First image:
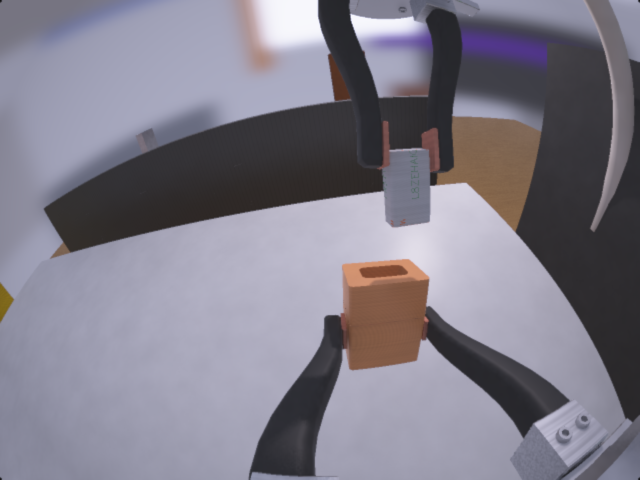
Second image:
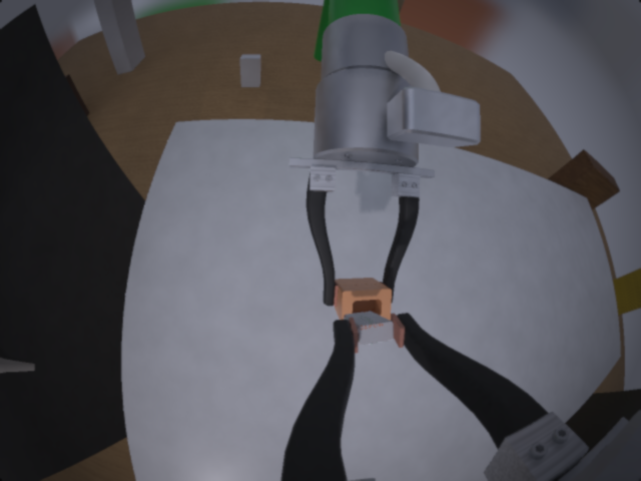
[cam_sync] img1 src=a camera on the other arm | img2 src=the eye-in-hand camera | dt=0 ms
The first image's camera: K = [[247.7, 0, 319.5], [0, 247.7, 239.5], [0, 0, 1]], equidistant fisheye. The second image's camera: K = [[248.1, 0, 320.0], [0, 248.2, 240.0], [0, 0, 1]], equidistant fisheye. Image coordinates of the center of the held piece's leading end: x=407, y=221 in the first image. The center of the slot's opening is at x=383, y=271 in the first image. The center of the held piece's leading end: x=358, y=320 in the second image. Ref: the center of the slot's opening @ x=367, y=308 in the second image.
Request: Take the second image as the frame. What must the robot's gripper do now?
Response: Tilt the held piece's tail end 5° left and 8° down in the image, pivoting on its tip. Roll it 2° clockwise, as seen from its tail end. Shift the held piece 10.6 mm right. Then slide it straight in.
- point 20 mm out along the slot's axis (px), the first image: x=384, y=225
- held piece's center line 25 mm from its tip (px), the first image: x=405, y=161
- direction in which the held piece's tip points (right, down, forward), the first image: [0.13, 0.91, 0.38]
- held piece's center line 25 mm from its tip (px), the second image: x=373, y=330
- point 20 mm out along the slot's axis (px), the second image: x=375, y=318
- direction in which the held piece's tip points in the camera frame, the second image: [-0.14, 0.11, 0.98]
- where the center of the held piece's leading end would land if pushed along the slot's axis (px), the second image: x=351, y=309
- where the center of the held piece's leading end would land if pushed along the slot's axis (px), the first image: x=406, y=269
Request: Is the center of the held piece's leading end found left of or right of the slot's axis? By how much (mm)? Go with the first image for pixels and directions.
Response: right, 10.0 mm
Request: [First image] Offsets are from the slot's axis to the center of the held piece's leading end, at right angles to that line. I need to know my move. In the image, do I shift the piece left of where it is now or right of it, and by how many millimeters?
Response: Left of it, 10.0 mm
